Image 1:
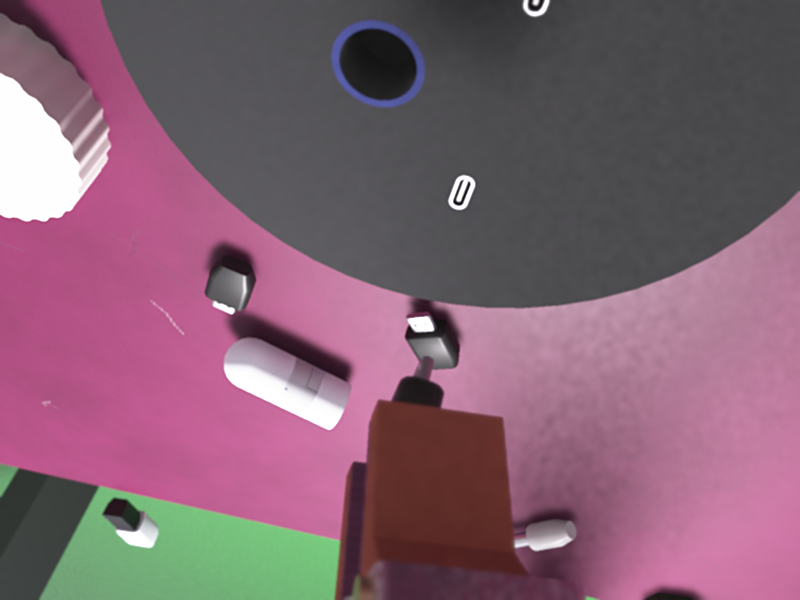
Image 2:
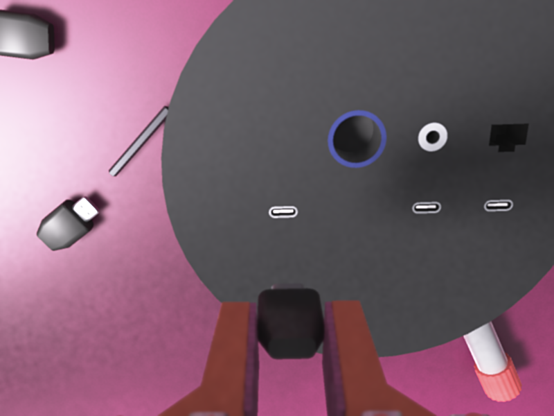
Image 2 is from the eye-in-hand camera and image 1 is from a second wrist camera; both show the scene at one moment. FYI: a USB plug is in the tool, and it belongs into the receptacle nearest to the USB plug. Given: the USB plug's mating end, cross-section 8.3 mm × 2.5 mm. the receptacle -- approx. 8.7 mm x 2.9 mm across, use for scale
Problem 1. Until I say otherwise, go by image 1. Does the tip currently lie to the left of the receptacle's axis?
No

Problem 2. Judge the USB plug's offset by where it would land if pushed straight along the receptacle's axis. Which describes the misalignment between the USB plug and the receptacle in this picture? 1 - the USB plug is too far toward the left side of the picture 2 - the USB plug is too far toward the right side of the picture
2

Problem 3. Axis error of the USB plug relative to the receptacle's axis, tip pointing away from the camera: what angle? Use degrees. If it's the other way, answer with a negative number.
0

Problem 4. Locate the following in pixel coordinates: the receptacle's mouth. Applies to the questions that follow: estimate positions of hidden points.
[461, 192]

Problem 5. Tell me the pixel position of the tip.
[423, 367]

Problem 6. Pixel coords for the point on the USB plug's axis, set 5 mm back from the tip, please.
[418, 390]

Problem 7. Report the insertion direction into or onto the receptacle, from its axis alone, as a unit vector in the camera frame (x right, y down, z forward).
[0.23, -0.74, 0.63]

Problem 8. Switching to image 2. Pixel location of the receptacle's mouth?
[283, 212]

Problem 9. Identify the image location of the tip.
[287, 287]

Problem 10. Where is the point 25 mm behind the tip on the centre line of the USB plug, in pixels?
[292, 347]

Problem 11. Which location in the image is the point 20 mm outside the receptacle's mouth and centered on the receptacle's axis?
[284, 236]

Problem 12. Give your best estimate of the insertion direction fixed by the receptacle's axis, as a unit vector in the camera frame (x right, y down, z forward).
[0.00, -0.37, 0.93]

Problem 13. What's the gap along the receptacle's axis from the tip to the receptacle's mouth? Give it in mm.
48.5 mm

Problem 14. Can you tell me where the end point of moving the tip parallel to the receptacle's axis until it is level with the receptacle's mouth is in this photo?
[283, 215]

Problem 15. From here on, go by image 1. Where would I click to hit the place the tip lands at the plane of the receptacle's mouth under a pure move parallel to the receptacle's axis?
[467, 194]
